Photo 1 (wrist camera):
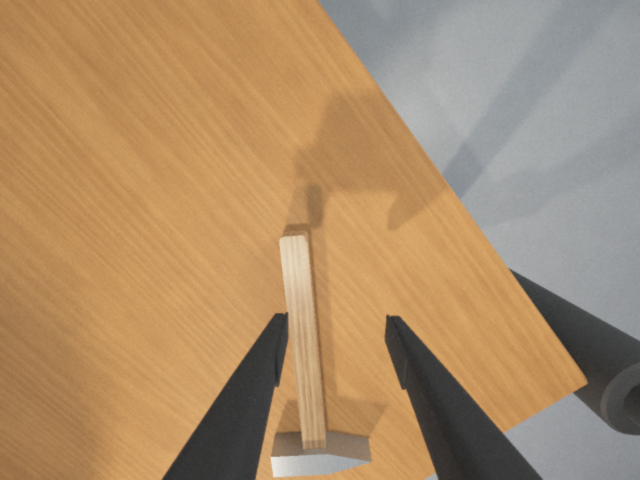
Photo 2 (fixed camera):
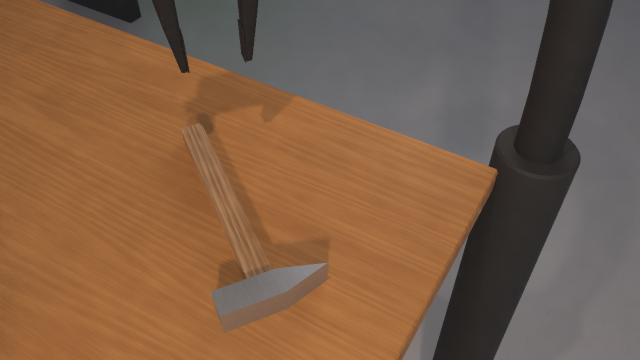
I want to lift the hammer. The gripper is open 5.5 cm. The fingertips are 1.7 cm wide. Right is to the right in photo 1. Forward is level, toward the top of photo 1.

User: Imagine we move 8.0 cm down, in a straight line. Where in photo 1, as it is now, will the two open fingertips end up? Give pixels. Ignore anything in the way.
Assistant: (299, 275) and (365, 276)

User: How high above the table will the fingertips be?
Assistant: 3.5 cm

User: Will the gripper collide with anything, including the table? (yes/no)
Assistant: no

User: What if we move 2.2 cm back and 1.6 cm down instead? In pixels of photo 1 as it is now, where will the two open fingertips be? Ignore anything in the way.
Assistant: (291, 343) and (377, 344)

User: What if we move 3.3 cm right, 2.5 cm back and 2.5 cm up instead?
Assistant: (350, 395) and (458, 397)

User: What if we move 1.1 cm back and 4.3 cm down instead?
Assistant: (295, 307) and (372, 308)

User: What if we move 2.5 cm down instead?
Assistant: (292, 305) and (377, 307)

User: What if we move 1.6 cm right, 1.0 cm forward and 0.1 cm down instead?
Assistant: (317, 307) and (414, 309)

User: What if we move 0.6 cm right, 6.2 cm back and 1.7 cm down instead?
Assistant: (302, 394) and (384, 396)

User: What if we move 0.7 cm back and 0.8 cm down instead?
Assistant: (290, 329) and (381, 330)

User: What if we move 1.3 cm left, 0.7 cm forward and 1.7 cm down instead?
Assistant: (269, 301) and (358, 303)
